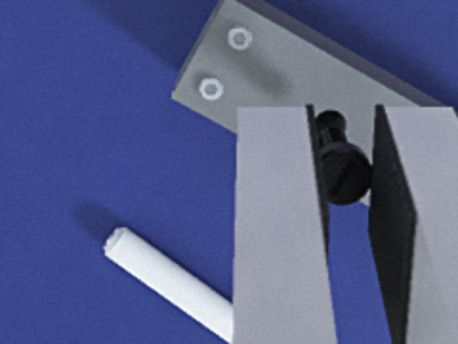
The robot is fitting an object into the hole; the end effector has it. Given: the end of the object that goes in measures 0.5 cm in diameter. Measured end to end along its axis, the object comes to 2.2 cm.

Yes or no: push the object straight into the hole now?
Yes. It's lined up and straight, so slide it straight in.
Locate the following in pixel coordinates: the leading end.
(332, 139)
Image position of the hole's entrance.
(330, 125)
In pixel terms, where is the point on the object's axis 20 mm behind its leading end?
(341, 173)
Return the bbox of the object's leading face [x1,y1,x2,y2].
[318, 126, 345, 152]
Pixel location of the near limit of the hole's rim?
(325, 110)
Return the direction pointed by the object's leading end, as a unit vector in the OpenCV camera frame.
[0.01, -0.32, 0.95]
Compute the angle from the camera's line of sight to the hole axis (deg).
15.7 degrees
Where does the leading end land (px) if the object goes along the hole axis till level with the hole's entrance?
(328, 127)
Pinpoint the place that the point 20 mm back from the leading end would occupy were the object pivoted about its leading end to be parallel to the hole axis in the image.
(342, 173)
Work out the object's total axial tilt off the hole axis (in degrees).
0.4 degrees
